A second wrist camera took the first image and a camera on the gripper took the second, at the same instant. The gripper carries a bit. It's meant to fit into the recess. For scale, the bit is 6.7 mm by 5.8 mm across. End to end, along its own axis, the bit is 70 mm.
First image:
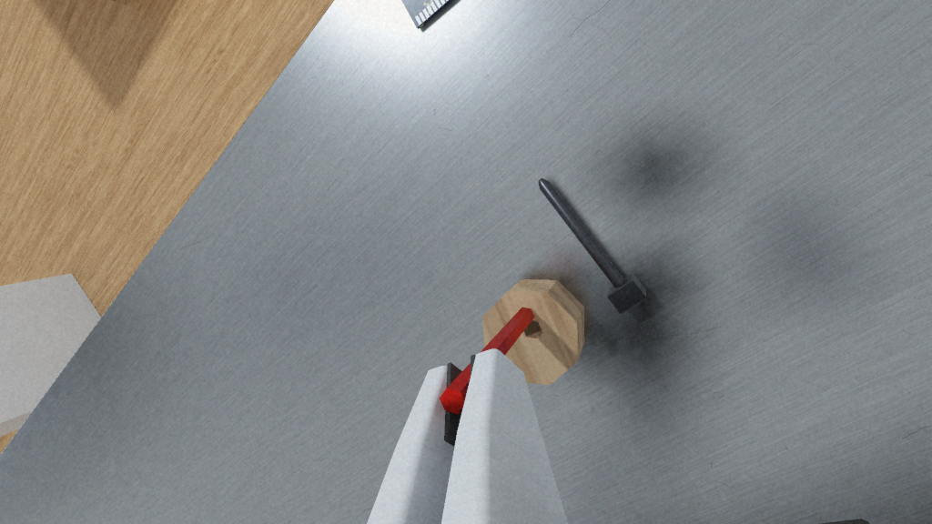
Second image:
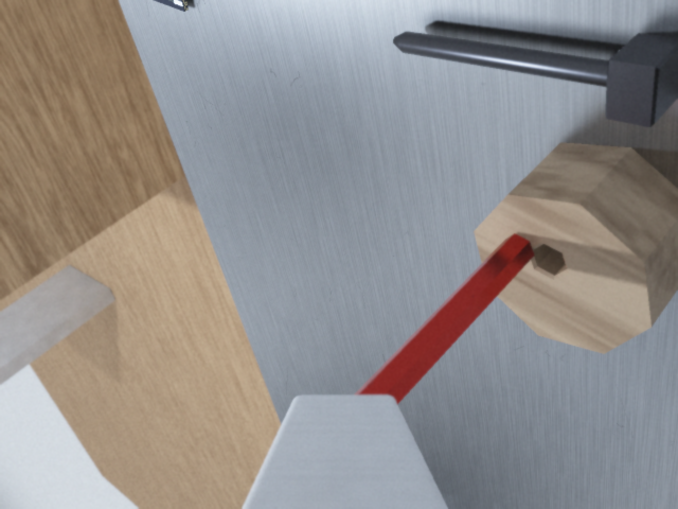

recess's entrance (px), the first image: (531, 330)
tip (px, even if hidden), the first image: (526, 315)
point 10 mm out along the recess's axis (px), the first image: (525, 339)
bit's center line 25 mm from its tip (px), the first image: (507, 337)
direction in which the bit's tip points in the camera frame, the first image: [0.36, -0.18, 0.92]
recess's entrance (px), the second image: (547, 261)
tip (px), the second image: (520, 246)
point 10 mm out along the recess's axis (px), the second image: (521, 291)
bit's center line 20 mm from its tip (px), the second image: (463, 306)
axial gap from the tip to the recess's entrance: 0.2 mm
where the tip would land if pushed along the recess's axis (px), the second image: (521, 245)
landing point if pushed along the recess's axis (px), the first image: (526, 314)
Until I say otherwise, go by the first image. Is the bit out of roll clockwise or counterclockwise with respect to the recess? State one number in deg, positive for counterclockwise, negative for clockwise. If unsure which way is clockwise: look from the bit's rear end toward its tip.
0
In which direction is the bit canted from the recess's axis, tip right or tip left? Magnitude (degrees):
0 deg
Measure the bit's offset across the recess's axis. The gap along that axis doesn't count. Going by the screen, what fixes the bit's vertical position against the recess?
Bring it lower
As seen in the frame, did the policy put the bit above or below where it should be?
Above
